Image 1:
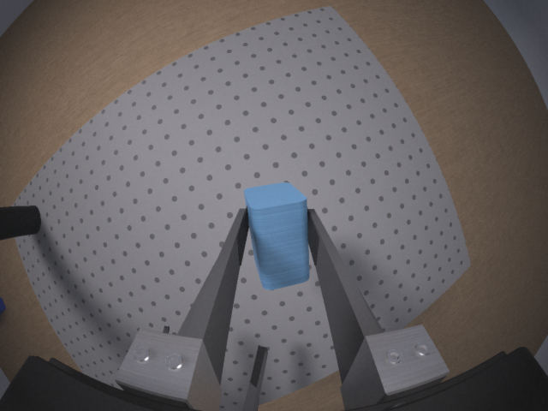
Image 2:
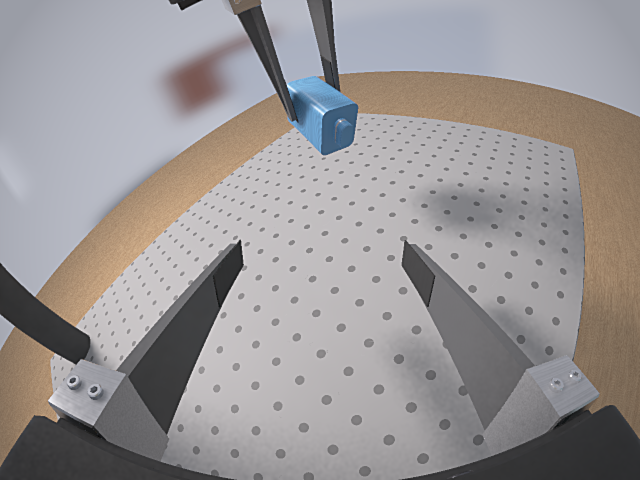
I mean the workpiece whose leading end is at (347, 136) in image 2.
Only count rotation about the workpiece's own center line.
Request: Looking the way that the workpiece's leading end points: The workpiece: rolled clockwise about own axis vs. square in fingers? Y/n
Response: no

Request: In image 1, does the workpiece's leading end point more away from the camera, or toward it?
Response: away

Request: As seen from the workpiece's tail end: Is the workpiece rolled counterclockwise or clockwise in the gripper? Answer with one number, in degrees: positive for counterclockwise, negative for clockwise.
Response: +13
